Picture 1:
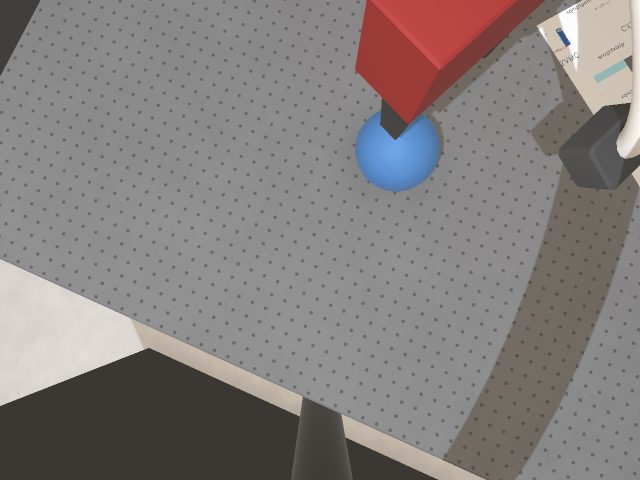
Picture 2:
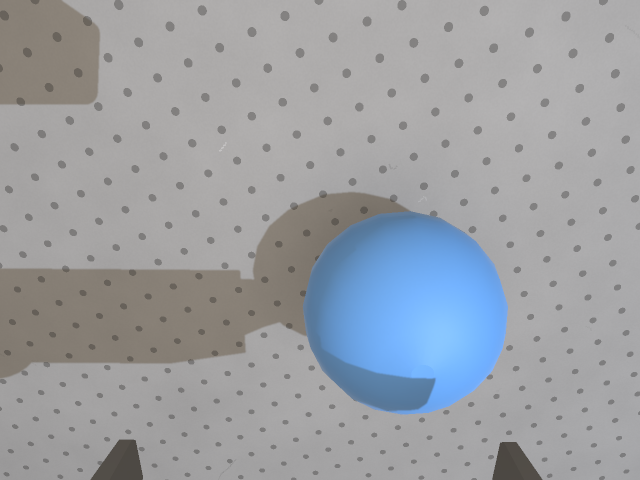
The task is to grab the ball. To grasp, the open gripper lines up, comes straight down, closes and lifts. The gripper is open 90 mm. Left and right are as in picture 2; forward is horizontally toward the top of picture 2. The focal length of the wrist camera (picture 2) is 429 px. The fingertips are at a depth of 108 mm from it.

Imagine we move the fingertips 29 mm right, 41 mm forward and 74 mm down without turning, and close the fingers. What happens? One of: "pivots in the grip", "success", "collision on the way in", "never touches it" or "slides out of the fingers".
slides out of the fingers

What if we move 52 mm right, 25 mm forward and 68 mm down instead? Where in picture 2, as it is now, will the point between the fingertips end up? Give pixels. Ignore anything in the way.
(456, 258)

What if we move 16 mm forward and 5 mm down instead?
(317, 395)

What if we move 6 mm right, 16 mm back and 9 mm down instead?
(340, 474)

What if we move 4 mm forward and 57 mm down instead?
(318, 323)
